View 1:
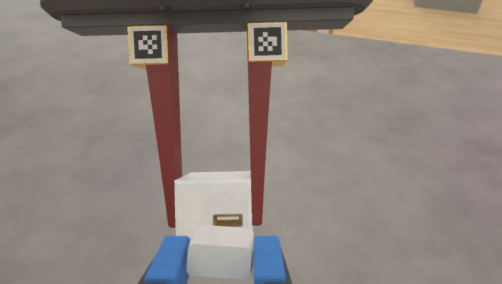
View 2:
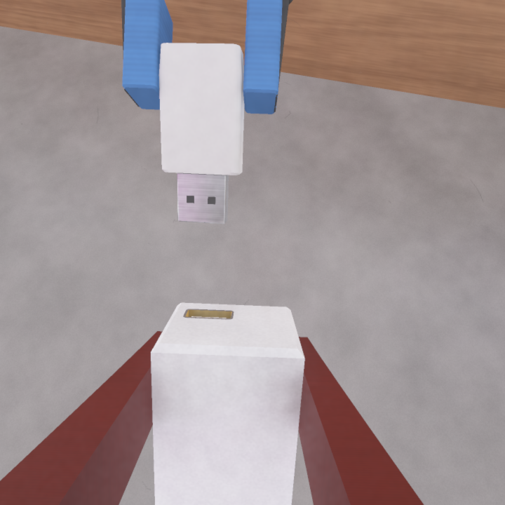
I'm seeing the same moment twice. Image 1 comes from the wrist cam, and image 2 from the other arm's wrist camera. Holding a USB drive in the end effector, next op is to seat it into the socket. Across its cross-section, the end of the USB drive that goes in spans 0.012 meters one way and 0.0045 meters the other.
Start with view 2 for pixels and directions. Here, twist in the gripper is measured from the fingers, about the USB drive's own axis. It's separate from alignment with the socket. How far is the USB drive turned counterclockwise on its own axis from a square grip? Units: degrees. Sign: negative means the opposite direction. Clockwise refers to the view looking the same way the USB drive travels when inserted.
-4

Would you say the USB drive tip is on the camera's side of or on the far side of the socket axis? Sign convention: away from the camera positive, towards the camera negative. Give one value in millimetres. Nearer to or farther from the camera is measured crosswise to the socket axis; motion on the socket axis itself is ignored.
-1

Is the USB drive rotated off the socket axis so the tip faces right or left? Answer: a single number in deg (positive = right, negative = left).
1

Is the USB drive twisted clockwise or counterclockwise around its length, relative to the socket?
clockwise

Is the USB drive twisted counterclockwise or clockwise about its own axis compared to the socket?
clockwise

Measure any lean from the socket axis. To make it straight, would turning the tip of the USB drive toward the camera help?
Yes

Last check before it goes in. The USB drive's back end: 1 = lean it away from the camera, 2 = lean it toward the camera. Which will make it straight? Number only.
1

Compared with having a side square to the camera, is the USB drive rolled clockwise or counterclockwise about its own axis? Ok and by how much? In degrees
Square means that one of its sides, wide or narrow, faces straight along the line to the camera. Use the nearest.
14° clockwise
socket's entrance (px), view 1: (227, 220)
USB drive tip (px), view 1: (228, 232)
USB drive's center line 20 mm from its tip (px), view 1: (224, 245)
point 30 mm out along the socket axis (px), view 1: (222, 237)
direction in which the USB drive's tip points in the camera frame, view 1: [0.00, 0.04, 1.00]
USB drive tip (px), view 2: (203, 221)
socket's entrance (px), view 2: (209, 314)
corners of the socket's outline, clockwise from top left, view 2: (188, 309), (231, 311), (230, 318), (185, 316)
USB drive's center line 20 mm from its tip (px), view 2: (203, 139)
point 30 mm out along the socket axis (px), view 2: (210, 205)
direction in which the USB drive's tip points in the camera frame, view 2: [-0.04, 0.96, 0.27]
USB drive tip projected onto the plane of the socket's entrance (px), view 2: (202, 315)
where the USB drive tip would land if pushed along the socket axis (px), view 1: (231, 218)

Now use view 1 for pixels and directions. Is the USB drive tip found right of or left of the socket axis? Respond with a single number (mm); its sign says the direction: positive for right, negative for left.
2

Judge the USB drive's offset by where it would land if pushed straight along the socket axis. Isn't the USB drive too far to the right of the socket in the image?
Yes
